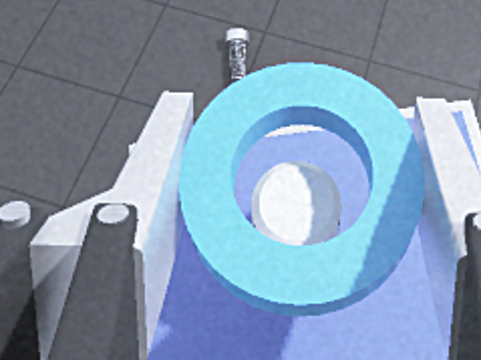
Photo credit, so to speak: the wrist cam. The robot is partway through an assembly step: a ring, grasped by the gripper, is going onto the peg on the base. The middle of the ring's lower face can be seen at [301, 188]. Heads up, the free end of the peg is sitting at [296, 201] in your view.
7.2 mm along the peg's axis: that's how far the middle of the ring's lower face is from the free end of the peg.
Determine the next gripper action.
It's lined up and straight, so guide it straight on.
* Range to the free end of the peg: 16.4 cm
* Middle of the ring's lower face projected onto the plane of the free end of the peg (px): [301, 201]
